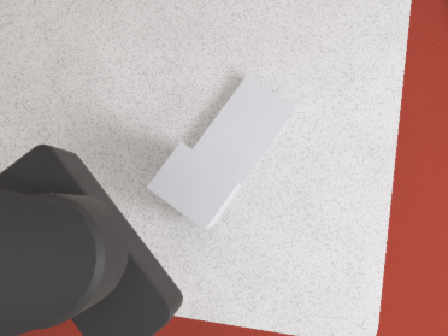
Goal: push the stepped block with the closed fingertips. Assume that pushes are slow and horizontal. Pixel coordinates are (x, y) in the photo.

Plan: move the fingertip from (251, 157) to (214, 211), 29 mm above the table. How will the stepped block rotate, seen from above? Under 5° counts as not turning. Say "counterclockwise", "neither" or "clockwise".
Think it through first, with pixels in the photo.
In the photo, it goes mostly down.
The center of mass is at (209, 172).
The push's line passes right of the center of mass.
Pushing down, right of the center of mass, turns it clockwise.
Answer: clockwise
